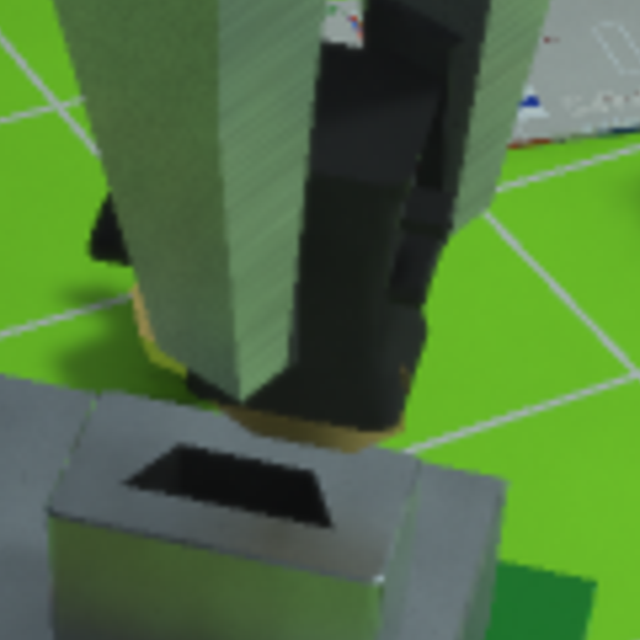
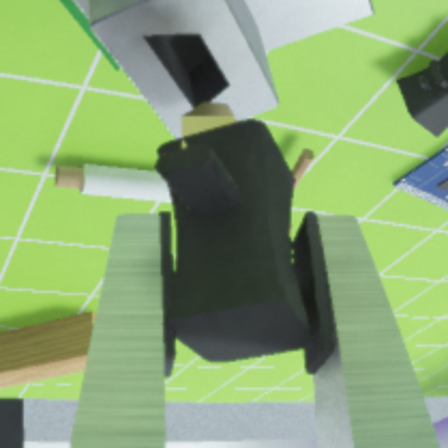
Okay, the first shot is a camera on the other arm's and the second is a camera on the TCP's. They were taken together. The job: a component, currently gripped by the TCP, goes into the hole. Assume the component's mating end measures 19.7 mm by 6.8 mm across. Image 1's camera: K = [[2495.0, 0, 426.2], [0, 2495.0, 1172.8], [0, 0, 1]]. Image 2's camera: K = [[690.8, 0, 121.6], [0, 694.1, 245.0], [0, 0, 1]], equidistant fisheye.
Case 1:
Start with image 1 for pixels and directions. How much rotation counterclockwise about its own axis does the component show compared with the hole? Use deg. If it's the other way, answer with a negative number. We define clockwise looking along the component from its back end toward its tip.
0
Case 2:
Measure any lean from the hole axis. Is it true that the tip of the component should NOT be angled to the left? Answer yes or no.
no
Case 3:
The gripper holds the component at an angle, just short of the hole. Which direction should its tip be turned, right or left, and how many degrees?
Left, 2 degrees
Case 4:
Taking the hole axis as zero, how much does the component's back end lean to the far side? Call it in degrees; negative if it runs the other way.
-4
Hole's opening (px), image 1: (237, 482)
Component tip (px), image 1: (306, 432)
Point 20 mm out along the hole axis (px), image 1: (241, 303)
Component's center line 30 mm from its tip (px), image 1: (310, 159)
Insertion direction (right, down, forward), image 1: [-0.08, 0.57, 0.82]
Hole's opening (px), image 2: (193, 68)
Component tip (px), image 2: (224, 116)
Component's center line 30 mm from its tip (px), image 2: (240, 297)
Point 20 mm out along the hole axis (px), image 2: (213, 176)
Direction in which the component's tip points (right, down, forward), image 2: [0.00, -0.89, 0.46]
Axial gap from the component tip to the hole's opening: 6.0 mm
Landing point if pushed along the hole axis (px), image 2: (218, 87)
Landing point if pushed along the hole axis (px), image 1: (304, 483)
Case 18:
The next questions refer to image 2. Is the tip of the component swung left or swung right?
It's swung right.
